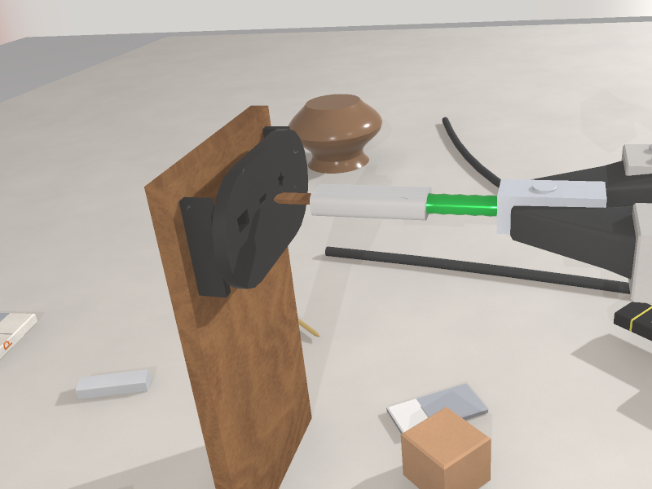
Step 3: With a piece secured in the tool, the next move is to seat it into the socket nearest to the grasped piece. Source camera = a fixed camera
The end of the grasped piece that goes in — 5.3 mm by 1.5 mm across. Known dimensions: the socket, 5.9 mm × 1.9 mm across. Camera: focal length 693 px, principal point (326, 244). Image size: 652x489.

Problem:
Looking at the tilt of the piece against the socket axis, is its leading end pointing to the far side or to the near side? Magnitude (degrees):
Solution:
0.0°
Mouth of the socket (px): (263, 199)
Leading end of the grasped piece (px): (275, 198)
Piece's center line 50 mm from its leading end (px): (443, 204)
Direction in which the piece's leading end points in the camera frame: [-0.95, -0.05, 0.31]
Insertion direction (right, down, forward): [-0.95, -0.05, 0.31]
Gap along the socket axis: 4.7 mm
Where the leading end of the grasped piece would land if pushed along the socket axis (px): (261, 197)
